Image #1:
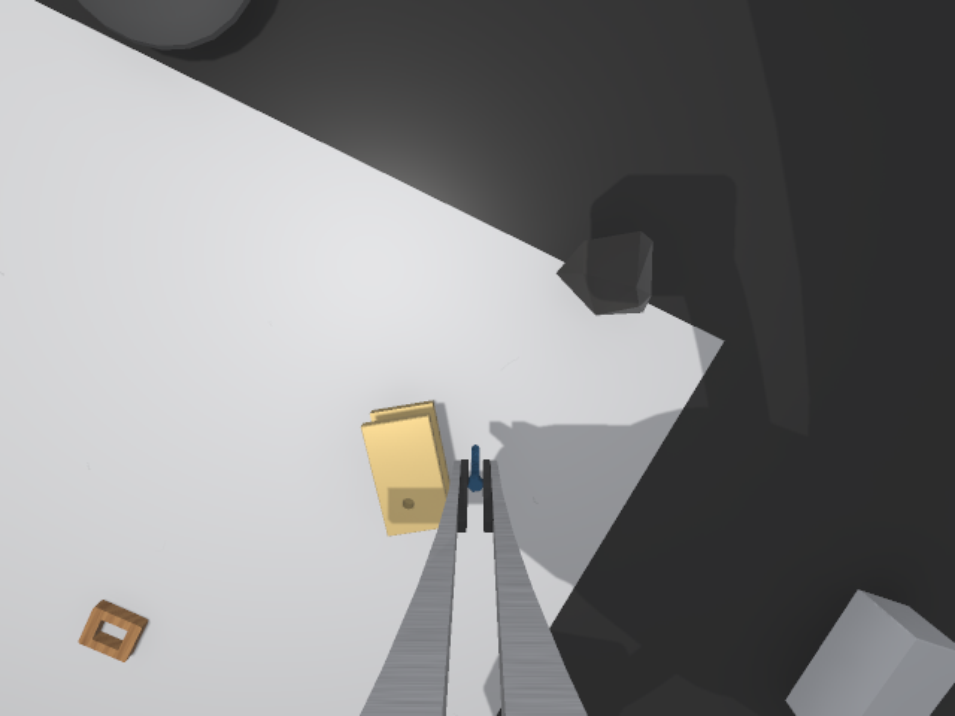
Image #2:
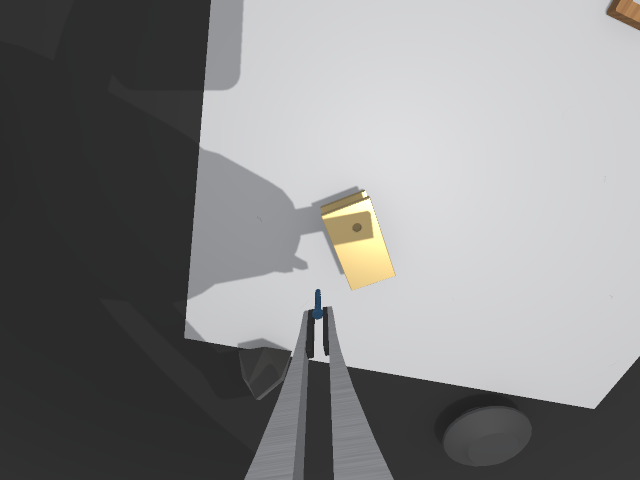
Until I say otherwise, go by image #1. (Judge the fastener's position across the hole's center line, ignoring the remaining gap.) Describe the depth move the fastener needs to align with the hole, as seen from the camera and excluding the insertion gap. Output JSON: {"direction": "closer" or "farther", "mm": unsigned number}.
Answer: {"direction": "farther", "mm": 32.0}
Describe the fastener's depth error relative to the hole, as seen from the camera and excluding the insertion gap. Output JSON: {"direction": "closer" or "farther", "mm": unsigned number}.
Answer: {"direction": "closer", "mm": 32.0}
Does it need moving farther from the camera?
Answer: Yes.
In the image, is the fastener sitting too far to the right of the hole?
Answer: Yes
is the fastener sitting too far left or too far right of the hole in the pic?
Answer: too far right
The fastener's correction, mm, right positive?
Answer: -21.6 mm
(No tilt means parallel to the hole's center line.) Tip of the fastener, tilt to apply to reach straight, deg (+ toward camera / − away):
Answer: -5°
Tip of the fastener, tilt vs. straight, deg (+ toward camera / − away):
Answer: 5°
